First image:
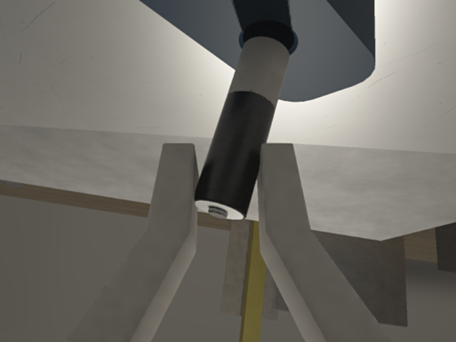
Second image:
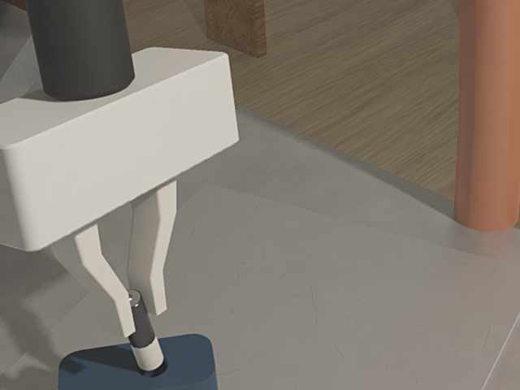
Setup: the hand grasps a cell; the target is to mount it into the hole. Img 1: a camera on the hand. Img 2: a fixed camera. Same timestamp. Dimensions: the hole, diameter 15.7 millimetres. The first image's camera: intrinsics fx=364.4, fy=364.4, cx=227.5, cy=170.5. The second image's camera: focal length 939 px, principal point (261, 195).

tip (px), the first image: (266, 53)
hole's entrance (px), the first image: (268, 42)
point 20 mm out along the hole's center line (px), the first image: (261, 99)
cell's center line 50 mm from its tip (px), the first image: (218, 210)
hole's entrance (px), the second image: (152, 365)
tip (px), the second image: (150, 360)
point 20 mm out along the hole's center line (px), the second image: (147, 339)
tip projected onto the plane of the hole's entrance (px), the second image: (151, 366)
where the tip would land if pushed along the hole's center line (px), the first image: (267, 41)
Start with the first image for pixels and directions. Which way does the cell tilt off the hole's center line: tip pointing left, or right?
right
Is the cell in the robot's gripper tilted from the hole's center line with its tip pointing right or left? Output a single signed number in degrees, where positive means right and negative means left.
+9
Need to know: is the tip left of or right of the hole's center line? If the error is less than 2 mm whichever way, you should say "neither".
neither
